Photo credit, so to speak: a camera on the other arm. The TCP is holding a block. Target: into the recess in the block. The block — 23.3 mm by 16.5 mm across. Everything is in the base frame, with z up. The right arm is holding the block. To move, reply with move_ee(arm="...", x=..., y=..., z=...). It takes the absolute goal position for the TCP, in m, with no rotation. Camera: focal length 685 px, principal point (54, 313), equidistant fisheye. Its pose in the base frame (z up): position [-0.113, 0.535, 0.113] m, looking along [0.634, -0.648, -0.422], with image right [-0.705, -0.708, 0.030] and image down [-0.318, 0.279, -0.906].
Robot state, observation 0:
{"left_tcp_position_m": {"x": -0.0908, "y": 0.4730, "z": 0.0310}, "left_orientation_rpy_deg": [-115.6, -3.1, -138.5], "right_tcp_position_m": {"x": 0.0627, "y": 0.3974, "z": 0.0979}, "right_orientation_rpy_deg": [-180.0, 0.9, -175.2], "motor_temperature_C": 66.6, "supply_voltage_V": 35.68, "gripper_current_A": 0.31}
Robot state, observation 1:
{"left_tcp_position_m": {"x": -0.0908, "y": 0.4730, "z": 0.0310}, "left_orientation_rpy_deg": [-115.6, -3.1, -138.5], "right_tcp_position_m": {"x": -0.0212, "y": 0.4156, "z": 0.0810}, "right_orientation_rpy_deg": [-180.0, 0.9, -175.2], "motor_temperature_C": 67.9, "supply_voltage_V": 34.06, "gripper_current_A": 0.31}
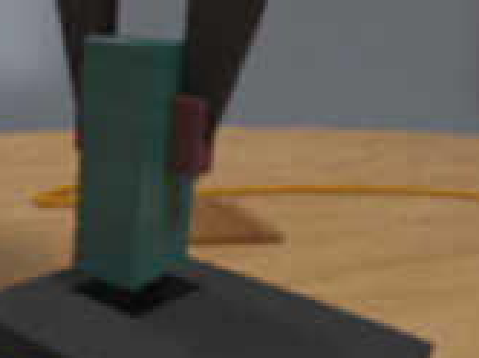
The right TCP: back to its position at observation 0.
move_ee(arm="right", x=0.0627, y=0.3974, z=0.0979)
